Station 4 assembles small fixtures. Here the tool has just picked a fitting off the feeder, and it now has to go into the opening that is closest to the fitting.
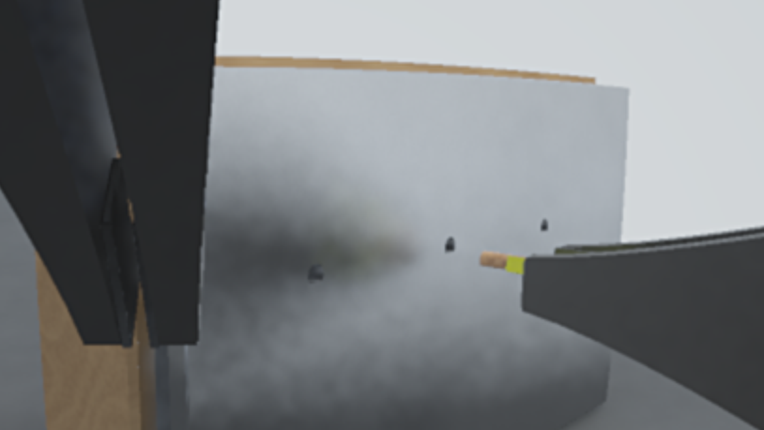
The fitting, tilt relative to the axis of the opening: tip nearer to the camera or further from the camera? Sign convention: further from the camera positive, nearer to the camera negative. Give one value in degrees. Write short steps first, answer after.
If it were straight, the fitting would be seen about 60° from end-on
It's seen about 64° from end-on
Its back end leans 64 - 60 = 4° further from the camera, so its tip points nearer to the camera
Final answer: -4
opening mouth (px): [450, 246]
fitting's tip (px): [483, 260]
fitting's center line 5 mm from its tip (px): [503, 263]
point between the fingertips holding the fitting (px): [542, 275]
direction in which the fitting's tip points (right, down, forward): [-0.76, -0.19, 0.63]
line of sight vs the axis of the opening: 58°
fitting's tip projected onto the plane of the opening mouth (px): [447, 254]
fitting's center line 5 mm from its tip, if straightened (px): [502, 263]
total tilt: 4°
